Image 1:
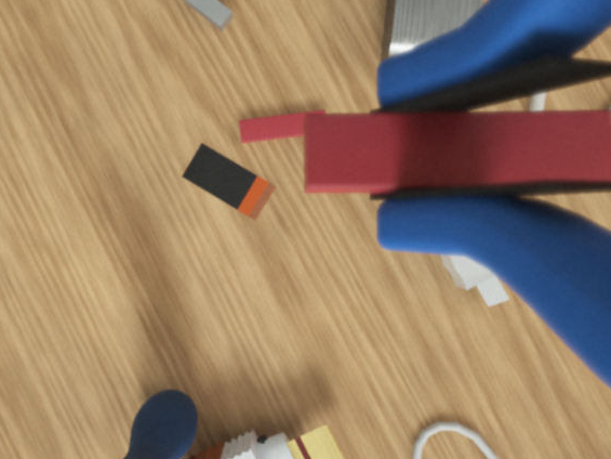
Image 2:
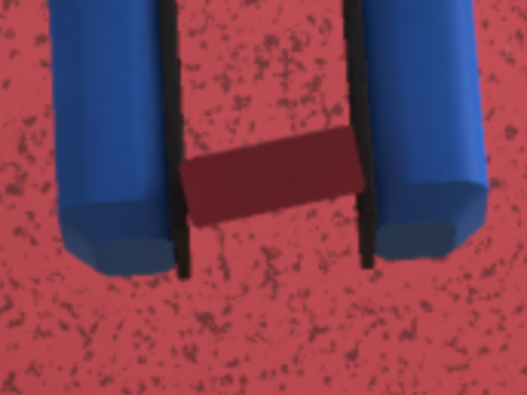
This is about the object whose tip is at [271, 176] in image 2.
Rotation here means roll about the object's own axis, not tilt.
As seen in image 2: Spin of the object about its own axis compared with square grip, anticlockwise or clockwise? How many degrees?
anticlockwise, 9°
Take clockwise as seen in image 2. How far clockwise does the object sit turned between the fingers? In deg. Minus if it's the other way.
-9
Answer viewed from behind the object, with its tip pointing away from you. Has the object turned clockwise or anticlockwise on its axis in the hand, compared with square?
clockwise
